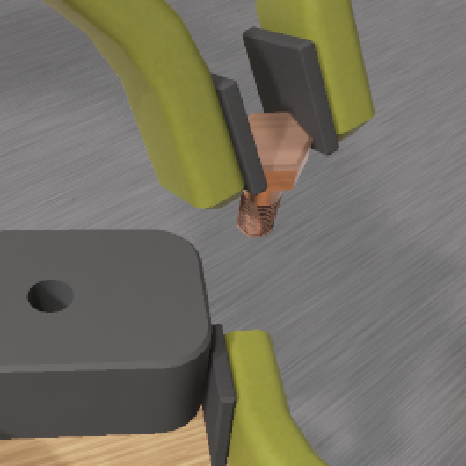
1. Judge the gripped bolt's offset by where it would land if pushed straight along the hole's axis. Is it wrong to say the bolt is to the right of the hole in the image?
No
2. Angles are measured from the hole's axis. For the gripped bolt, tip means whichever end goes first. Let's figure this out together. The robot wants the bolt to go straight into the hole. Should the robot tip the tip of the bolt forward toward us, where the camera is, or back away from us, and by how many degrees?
Forward toward us, 20 degrees.
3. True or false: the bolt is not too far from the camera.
False
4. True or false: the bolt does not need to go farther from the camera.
True
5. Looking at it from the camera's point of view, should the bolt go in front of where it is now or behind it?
front
